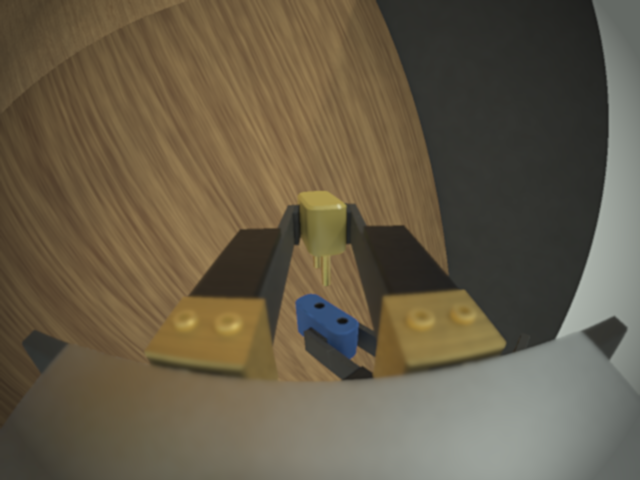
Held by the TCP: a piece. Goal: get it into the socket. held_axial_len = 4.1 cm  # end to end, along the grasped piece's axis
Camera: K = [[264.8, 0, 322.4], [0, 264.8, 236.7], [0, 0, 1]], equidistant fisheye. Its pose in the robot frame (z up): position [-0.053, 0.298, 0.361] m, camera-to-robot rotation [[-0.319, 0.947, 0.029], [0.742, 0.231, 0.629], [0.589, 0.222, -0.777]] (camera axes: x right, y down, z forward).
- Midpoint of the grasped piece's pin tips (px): (321, 275)
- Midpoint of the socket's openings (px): (330, 313)
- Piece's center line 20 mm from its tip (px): (320, 239)
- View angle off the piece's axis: 60.6°
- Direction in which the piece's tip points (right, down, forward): [0.02, 0.93, 0.36]
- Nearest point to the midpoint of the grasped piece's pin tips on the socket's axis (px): (330, 277)
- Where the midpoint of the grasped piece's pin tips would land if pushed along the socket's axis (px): (322, 310)
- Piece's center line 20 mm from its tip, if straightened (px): (320, 239)
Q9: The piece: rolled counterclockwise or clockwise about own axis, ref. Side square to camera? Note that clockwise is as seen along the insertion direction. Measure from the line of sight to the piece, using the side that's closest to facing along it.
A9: Counterclockwise
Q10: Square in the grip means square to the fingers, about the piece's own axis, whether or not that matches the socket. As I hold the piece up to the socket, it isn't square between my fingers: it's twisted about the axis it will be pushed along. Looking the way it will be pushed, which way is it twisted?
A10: Counterclockwise
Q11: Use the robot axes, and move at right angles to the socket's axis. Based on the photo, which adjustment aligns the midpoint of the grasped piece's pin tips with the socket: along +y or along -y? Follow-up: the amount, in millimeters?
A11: +y, 2 mm
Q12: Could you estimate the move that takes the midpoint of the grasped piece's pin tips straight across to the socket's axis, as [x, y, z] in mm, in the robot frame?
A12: [-0.8, 2.1, 4.3]
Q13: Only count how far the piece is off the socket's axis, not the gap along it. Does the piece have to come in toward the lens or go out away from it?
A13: in
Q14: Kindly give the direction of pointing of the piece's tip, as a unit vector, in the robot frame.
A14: [0.89, 0.46, -0.06]
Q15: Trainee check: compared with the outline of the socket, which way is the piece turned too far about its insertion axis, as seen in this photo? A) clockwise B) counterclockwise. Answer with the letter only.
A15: A
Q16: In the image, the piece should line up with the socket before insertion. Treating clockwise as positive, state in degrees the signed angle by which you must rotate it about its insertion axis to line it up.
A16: -26.3°
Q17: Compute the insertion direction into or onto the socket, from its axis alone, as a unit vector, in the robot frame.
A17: [0.89, 0.46, -0.06]
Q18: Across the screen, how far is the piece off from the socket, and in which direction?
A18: 4 mm to the left
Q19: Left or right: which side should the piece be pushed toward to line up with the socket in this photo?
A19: right
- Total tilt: 0.0°
